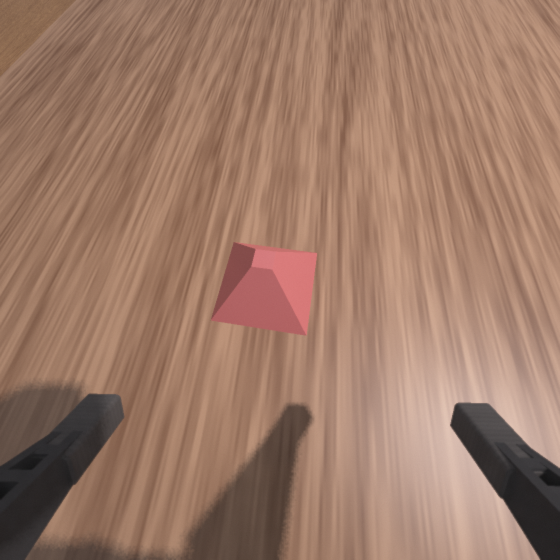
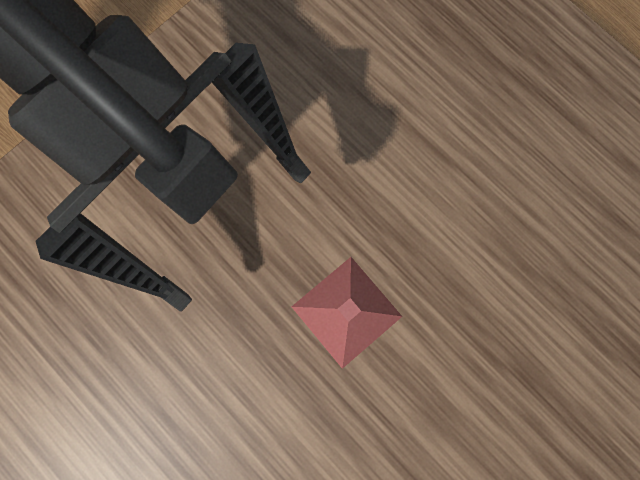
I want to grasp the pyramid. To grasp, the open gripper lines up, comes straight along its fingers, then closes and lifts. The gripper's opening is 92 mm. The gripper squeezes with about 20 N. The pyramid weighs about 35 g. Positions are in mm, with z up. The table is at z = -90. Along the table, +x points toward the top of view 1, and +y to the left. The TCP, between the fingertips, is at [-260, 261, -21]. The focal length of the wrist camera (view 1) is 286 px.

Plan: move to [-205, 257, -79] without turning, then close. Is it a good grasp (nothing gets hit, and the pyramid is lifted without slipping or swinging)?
No
